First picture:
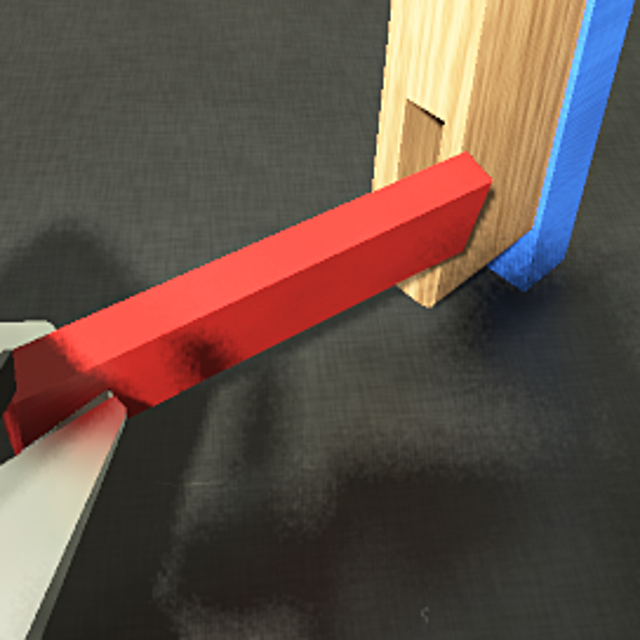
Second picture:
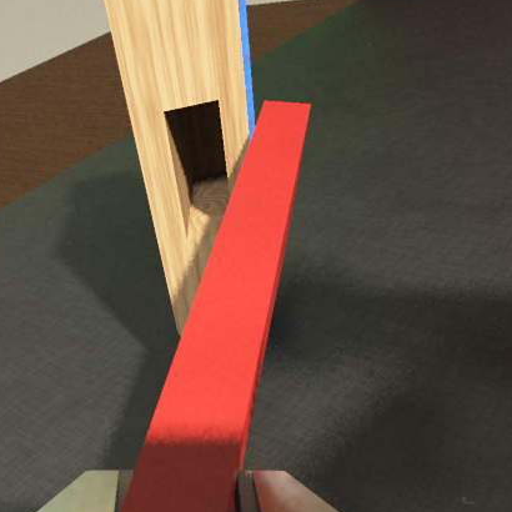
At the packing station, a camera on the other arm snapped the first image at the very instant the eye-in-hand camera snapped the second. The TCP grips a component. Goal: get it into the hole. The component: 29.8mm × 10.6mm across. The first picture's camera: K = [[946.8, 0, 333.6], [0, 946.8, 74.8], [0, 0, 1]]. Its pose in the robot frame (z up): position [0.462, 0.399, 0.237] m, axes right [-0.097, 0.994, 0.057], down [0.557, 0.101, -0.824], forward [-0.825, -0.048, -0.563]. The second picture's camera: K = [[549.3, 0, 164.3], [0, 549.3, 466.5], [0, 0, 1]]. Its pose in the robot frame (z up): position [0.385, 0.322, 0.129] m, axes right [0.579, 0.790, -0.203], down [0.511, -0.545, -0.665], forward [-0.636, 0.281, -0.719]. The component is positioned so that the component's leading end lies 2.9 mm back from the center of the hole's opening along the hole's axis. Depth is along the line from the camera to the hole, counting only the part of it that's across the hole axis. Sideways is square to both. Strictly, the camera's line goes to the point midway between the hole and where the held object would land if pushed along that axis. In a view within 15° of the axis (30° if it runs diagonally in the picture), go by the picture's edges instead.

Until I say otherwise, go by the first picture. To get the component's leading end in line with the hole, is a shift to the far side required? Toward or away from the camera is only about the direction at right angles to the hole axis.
yes
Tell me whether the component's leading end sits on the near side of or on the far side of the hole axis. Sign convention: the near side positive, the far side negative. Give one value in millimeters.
10.7
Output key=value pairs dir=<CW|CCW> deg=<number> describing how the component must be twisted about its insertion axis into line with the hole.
dir=CCW deg=12
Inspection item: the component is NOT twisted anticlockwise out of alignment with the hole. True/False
True
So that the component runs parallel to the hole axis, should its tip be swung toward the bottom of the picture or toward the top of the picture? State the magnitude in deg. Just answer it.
8 degrees up
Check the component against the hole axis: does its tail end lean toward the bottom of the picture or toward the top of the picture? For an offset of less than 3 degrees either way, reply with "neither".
up
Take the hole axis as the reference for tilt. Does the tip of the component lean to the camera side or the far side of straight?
It leans to the camera side, by 7°.
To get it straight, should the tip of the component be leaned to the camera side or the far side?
Lean it 7° to the far side.
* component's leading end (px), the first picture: [467, 201]
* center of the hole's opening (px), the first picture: [418, 157]
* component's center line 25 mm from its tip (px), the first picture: [389, 237]
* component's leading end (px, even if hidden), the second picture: [278, 168]
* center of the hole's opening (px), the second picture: [201, 176]
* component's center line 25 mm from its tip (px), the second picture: [265, 216]
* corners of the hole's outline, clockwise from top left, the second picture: [163, 111], [218, 99], [234, 232], [186, 240]
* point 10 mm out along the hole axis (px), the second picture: [200, 192]
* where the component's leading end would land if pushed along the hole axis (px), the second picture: [277, 164]
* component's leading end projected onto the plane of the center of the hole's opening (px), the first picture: [474, 196]
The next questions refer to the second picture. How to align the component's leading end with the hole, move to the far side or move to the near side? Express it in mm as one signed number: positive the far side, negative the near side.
0.6
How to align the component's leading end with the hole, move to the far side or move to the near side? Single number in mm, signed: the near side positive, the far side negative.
-0.6
